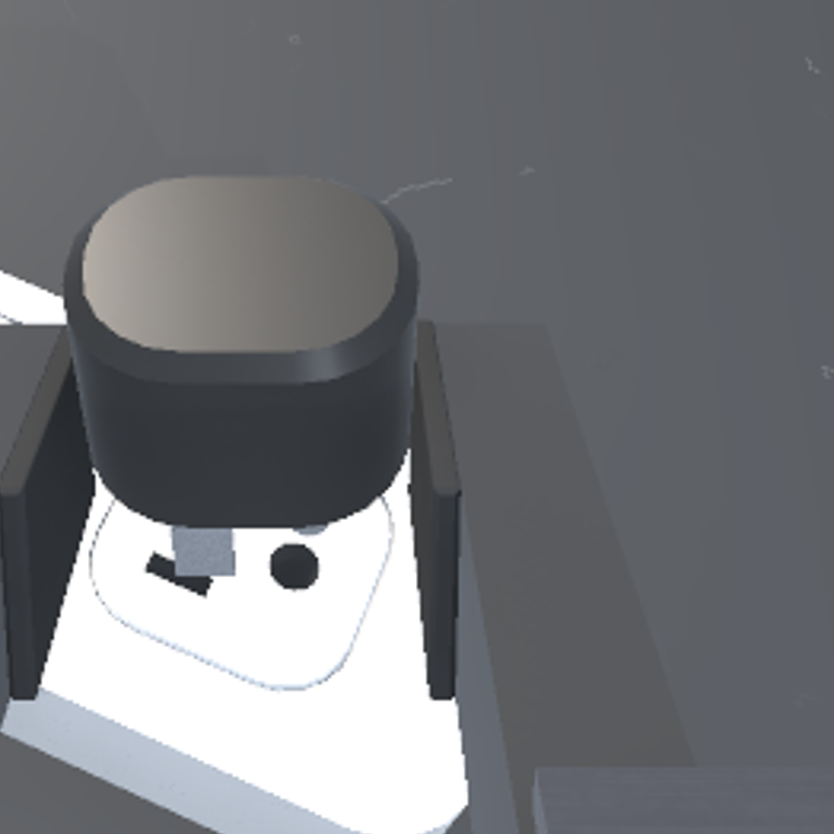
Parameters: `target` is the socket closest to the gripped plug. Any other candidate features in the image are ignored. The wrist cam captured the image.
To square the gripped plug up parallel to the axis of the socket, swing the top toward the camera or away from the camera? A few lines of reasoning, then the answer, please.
Tip at [255, 520]
30 mm back along its center line: [246, 350]
If it were straight, that would be at [298, 384]
The difference has a component of 20.1 px away from the camera
At about 8.99 px/mm, that's 20.1 / 8.99 = 2.2 mm
Its top leans asin(2.2 / 30) = 4° that way, so its tip points toward the camera
Final answer: Toward
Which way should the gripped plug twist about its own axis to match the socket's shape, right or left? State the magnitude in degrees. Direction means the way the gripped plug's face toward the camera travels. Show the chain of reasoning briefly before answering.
Across its tip, its midline runs from [181, 520] to [330, 520]
Matched to the socket, that would run from [187, 497] to [325, 543]
So it's rolled about 21° right
Final answer: Left, 21°
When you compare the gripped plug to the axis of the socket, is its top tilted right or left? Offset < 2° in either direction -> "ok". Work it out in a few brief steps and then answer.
Tip at [255, 520]
30 mm back along its center line: [246, 350]
If it were straight, that would be at [298, 384]
The difference has a component of 60.6 px left
At about 10.46 px/mm, that's 60.6 / 10.46 = 5.8 mm
Its top leans asin(5.8 / 30) = 11° that way, so its tip points right
Final answer: Left
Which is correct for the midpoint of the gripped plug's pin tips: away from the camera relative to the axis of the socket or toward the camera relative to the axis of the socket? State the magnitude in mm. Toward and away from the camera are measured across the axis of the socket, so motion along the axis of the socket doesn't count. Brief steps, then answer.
Tip at [255, 520], socket at [245, 544]
Gap along the axis ≈ 2.3 mm
Pushed straight in, it lands at [253, 529]
Its miss has a component of 17.1 px away from the camera
Scale that way ≈ 8.36 px/mm
Offset = 17.1 / 8.36 = 2.0 mm
Final answer: Away, 2.0 mm
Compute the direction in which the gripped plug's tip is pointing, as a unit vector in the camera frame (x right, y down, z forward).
[0.00, 0.68, 0.73]
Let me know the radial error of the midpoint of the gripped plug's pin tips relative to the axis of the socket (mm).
2.1 mm
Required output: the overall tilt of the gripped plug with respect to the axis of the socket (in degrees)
12°
